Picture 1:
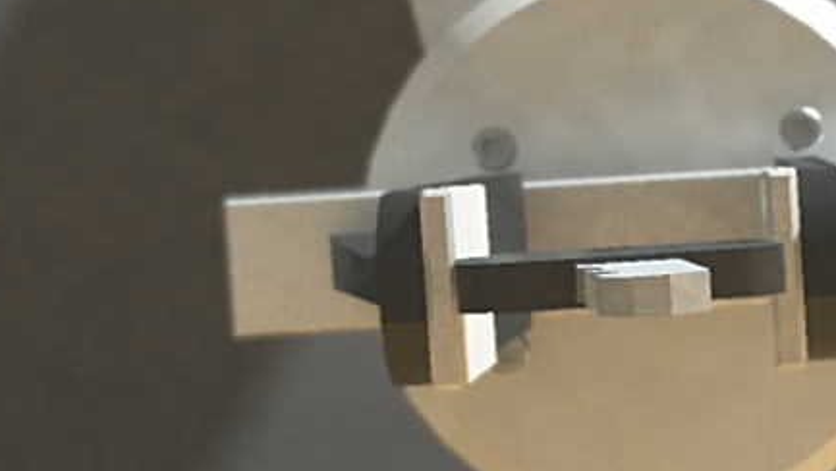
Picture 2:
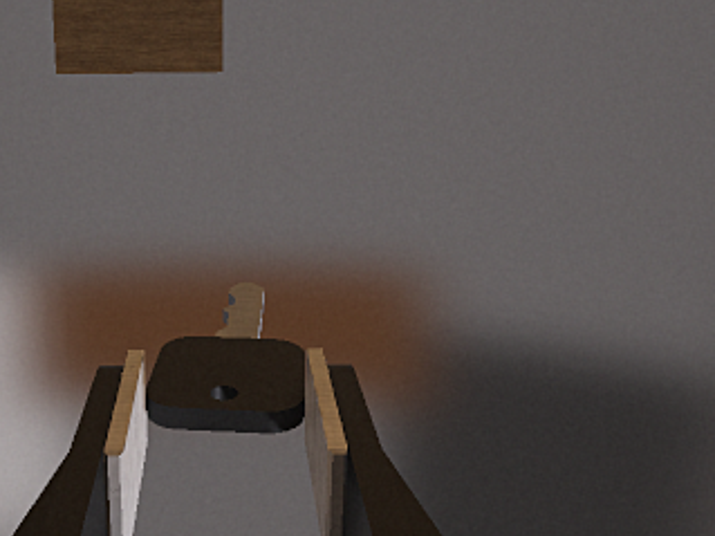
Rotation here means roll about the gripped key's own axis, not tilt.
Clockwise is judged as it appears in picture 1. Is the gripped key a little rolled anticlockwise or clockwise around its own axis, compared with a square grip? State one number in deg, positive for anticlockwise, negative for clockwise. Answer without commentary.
0

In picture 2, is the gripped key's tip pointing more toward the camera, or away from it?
away
